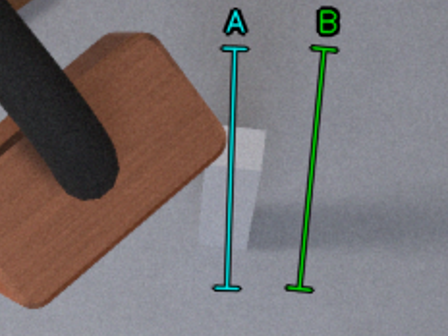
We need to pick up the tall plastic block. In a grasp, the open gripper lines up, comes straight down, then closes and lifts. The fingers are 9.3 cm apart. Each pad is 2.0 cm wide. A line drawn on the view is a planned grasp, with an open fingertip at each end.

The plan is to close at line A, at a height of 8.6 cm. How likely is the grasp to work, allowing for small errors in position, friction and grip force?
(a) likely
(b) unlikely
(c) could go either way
a
